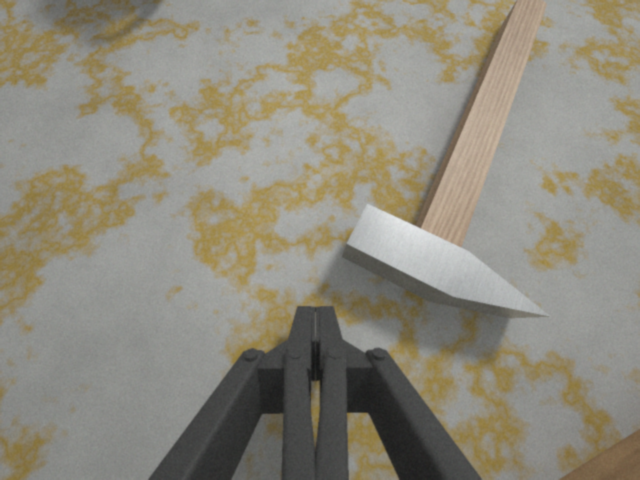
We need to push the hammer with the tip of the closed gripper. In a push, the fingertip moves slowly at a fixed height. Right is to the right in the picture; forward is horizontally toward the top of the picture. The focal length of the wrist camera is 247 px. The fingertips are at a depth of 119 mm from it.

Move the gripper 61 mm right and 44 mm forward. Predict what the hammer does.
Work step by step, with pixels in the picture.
The push goes from [315, 324] to [427, 239].
In the picture, it goes mostly right.
The center of mass is at [431, 236].
The push's line passes through the center of mass.
Pushing right, through the center of mass, slides it with almost no turn.
Answer: It slides along with almost no turn.

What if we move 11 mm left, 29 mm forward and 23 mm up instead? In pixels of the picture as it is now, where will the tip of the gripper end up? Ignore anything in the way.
[289, 252]
